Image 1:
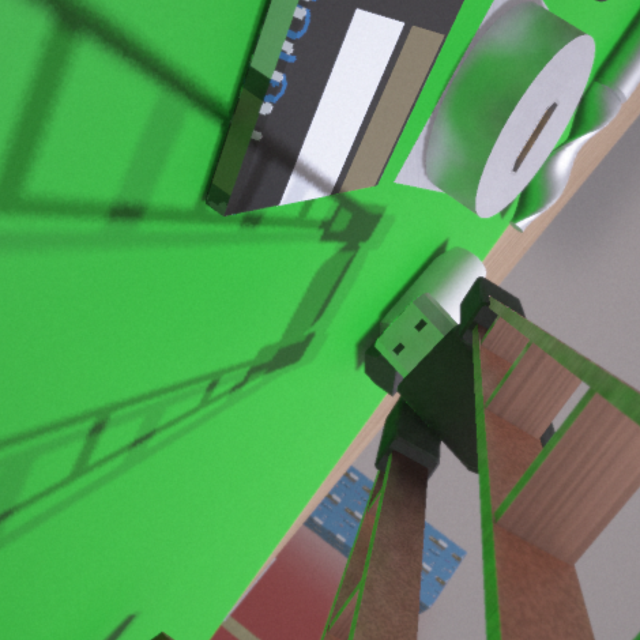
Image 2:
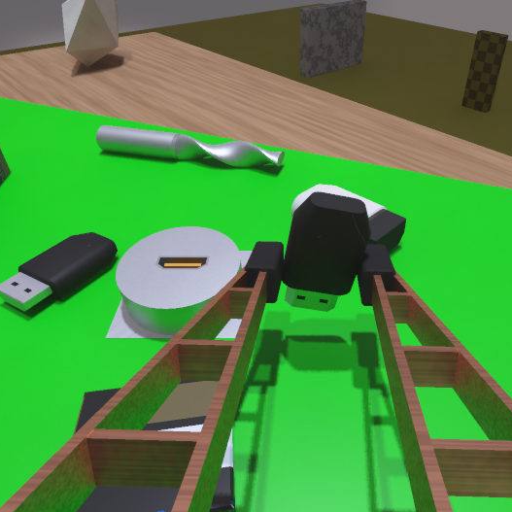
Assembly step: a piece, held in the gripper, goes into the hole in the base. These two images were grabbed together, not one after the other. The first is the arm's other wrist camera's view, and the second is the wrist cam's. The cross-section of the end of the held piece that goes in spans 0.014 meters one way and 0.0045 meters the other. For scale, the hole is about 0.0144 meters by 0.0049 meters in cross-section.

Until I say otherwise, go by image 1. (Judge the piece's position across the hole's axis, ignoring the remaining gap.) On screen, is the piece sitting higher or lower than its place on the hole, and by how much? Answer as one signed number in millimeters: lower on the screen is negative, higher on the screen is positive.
-41.4 mm

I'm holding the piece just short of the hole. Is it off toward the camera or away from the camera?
It's off toward the camera.

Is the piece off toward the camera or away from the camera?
toward the camera

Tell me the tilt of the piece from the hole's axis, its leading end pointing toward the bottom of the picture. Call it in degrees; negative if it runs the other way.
-10

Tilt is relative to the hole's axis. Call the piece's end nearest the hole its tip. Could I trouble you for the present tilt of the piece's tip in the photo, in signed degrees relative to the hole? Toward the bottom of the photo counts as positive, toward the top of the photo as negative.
-10°
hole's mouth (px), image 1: x=533, y=137
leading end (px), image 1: x=398, y=319
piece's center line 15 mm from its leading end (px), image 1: x=453, y=378
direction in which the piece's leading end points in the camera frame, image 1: [-0.67, -0.73, 0.12]
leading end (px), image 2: x=309, y=303
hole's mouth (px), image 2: x=182, y=262
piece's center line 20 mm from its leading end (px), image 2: x=324, y=250
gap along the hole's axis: 1.4 mm
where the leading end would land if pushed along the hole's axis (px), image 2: x=309, y=306
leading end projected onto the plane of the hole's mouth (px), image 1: x=393, y=314

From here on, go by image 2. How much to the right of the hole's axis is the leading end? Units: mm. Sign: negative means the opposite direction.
34.7

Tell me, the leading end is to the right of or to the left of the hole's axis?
right
